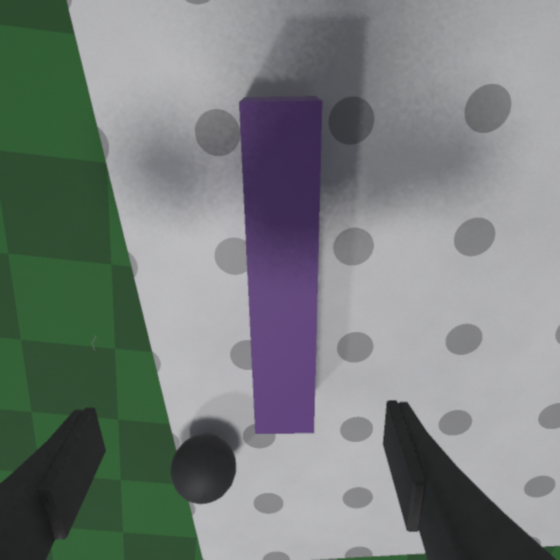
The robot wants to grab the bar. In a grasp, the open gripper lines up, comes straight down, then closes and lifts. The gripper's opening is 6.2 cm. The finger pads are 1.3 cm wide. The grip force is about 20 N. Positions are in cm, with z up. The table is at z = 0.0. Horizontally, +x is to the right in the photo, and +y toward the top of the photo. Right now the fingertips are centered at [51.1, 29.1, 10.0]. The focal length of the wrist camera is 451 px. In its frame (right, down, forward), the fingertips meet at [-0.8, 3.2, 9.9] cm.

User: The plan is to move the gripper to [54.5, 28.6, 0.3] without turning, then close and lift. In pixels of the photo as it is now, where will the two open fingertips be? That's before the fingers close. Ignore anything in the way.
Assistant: [267, 269] and [416, 265]

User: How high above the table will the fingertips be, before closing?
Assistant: 0.3 cm

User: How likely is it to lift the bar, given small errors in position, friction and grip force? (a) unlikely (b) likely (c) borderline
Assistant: a
